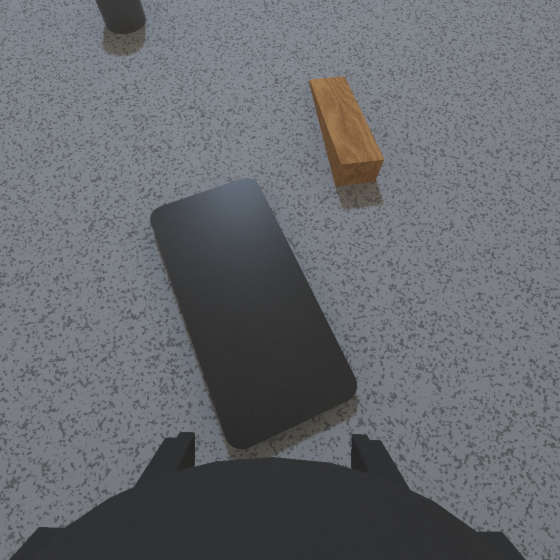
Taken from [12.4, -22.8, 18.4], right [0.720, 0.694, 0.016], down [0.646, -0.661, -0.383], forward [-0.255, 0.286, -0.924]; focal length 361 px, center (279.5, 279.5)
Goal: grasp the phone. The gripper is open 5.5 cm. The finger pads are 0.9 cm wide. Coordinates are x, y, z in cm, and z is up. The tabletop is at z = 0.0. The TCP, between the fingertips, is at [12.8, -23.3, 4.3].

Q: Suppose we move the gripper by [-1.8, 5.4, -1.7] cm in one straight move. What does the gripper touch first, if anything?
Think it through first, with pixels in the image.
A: Path of the gripper's tip: [273, 449] to [327, 323]
Height above the table: 4.3 cm to 2.6 cm
Nothing is in the way.
Answer: Nothing

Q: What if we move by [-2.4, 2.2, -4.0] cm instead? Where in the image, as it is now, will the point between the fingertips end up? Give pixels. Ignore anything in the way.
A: [269, 372]

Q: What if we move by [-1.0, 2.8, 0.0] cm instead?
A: [306, 371]

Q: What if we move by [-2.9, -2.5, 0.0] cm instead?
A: [166, 443]

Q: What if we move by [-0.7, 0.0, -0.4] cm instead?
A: [258, 433]

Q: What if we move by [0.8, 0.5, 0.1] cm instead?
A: [300, 456]

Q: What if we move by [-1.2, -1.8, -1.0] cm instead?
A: [217, 462]

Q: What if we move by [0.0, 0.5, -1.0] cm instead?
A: [283, 437]
